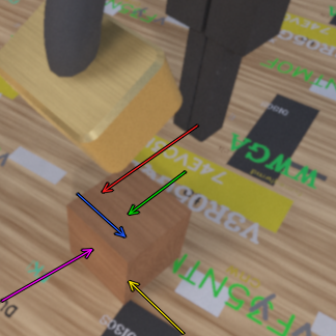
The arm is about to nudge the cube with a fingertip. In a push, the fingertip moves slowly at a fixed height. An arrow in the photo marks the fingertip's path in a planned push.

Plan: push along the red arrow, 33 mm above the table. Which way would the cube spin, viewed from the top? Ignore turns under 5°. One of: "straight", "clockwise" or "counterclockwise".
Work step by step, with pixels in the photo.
The push goes from (197, 125) to (103, 191).
In the photo, it goes mostly left.
The center of mass is at (126, 232). Projected to the push's height, it's at (128, 215).
The push's line passes above the center of mass.
Pushing left, above the center of mass, turns it counterclockwise.
Answer: counterclockwise
